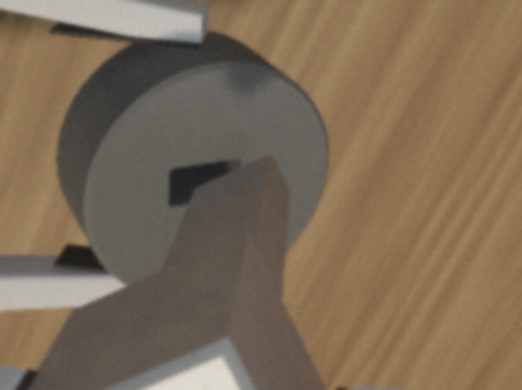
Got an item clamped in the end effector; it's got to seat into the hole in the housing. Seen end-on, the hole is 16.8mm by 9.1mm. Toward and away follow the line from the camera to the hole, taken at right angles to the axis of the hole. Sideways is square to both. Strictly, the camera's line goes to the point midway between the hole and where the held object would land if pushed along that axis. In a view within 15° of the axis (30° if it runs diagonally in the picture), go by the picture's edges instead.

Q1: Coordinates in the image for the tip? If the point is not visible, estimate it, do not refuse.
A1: (242, 189)
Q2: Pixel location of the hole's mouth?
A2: (206, 182)
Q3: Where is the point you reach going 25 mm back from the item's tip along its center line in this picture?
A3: (230, 237)
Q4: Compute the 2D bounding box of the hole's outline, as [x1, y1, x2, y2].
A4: [169, 158, 243, 207]
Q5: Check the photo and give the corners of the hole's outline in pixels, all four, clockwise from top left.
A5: (170, 169), (243, 158), (240, 195), (169, 207)
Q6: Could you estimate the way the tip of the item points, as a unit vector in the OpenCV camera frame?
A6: [0.01, -0.20, 0.98]
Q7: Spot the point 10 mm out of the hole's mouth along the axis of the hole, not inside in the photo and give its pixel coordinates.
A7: (225, 203)
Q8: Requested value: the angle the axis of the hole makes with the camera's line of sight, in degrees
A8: 36 degrees
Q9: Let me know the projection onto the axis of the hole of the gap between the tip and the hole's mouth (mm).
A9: 25.4 mm
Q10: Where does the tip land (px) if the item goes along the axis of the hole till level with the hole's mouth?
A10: (192, 135)
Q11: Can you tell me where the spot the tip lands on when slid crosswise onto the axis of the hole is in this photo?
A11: (257, 240)
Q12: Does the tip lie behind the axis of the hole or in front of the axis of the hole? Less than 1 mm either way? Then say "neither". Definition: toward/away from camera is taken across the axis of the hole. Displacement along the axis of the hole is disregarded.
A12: In front
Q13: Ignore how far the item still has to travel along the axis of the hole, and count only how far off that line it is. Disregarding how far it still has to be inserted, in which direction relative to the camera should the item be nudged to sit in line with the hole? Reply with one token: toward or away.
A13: away
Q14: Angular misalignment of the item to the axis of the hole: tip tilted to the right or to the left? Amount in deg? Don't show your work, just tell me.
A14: Right, 16 degrees
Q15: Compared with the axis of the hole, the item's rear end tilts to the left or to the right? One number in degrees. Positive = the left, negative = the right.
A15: 16
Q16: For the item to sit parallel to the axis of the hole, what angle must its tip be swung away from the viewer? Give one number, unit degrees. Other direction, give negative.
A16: -27
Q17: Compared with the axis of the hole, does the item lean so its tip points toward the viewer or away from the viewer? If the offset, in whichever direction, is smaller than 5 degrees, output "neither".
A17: Away
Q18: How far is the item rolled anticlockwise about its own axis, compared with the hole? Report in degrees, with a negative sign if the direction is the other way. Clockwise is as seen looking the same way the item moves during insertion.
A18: 27
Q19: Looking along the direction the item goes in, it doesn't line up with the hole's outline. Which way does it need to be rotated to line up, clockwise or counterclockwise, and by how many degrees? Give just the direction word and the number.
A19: clockwise 27
